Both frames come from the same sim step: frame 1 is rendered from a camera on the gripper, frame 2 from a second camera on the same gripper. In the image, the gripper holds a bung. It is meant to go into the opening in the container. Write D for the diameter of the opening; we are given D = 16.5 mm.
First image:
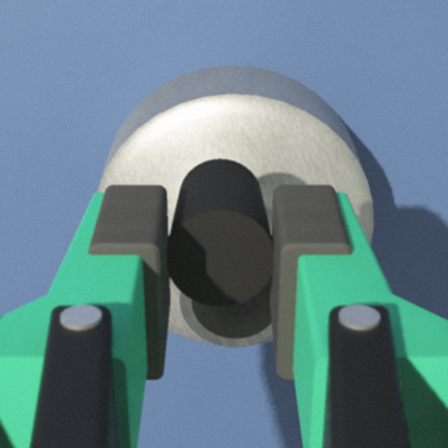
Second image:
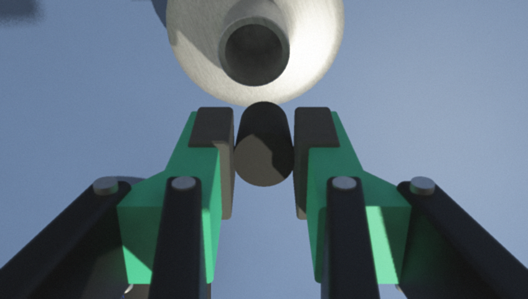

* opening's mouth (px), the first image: (235, 301)

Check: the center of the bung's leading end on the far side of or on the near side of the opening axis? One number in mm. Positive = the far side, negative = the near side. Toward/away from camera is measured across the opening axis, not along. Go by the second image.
21.5
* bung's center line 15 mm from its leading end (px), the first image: (220, 235)
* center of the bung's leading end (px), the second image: (263, 123)
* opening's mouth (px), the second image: (253, 52)
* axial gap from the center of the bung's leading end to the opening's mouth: 1.1 mm
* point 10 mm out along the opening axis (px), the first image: (236, 330)
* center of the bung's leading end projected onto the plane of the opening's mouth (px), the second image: (263, 121)
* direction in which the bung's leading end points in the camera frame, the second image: [0.00, -0.47, 0.88]
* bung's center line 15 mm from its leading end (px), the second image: (263, 146)
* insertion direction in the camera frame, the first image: [0.00, -0.47, 0.88]

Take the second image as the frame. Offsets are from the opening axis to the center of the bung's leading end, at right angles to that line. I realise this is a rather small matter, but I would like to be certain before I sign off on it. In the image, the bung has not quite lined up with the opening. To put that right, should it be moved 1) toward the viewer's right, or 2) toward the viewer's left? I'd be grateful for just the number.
2

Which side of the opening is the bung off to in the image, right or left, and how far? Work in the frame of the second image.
Right, 3.5 mm
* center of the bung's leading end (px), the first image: (220, 197)
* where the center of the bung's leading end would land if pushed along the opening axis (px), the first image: (220, 194)
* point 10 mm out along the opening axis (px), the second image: (253, 64)

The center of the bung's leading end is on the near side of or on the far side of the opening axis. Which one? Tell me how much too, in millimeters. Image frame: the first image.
21.6 mm to the near side

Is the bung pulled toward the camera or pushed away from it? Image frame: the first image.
pulled
